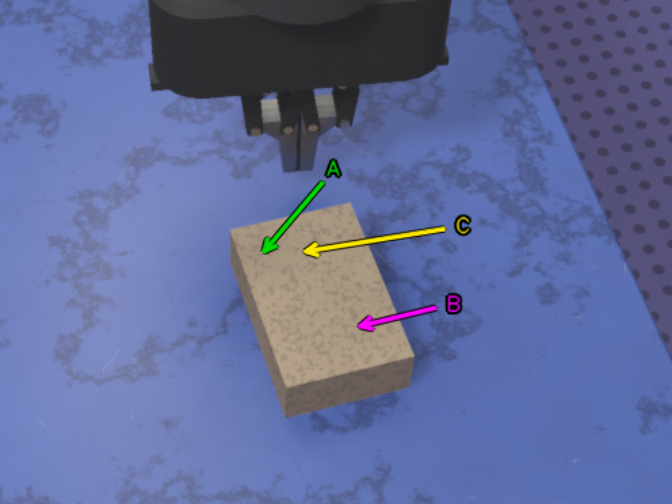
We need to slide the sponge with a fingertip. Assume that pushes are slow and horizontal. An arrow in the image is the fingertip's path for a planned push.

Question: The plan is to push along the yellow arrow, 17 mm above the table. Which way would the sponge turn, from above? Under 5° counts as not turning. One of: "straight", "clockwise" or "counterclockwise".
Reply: counterclockwise
